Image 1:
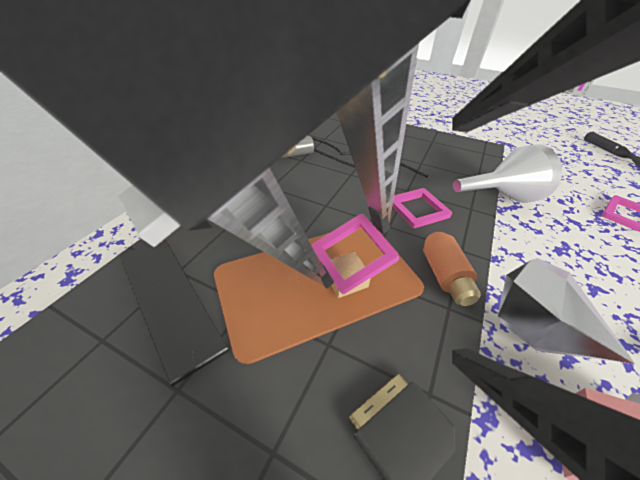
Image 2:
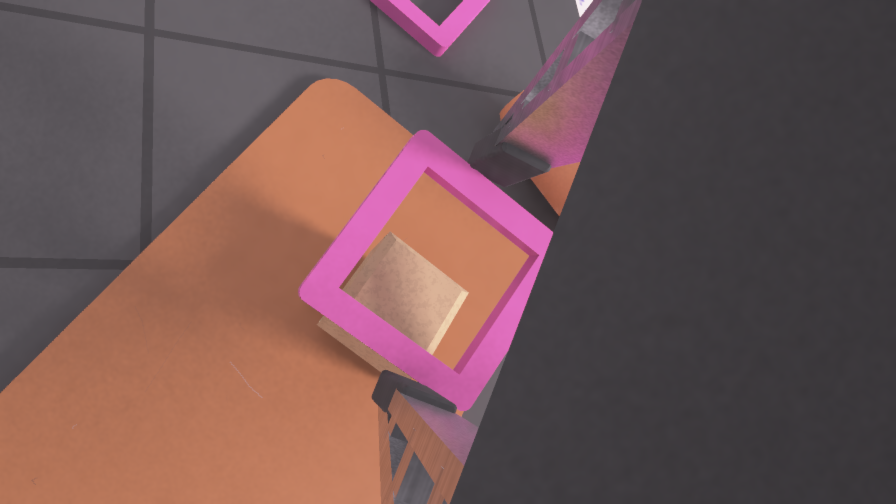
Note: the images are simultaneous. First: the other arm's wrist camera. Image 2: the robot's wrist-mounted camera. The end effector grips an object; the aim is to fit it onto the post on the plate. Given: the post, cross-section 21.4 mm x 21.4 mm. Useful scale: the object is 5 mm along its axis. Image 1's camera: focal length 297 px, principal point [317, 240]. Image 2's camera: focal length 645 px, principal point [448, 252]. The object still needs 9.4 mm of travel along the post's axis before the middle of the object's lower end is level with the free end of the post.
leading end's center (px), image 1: [353, 254]
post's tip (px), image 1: [347, 265]
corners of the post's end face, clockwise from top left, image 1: [328, 259], [353, 252], [367, 271], [341, 280]
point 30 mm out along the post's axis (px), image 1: [352, 229]
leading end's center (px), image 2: [436, 270]
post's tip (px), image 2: [409, 297]
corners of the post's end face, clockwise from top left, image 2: [396, 240], [461, 291], [422, 357], [351, 303]
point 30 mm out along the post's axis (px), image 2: [481, 241]
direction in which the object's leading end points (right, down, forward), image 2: [-0.28, 0.04, 0.96]
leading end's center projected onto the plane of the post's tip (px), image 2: [417, 286]
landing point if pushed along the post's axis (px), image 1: [352, 264]
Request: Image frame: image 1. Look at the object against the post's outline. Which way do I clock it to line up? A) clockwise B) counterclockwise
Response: A
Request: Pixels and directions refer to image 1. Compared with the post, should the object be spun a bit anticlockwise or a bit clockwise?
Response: clockwise
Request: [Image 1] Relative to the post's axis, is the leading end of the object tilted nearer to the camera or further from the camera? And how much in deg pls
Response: further, 15°
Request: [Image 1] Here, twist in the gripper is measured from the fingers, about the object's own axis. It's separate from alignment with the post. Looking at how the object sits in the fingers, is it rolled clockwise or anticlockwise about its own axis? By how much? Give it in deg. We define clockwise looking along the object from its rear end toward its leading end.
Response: clockwise, 13°
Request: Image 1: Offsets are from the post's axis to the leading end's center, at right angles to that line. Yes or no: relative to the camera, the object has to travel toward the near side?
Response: Yes
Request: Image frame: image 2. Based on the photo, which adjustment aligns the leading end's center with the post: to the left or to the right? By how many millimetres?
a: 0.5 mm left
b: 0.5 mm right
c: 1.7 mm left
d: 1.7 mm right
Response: c
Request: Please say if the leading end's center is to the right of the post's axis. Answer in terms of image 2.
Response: yes
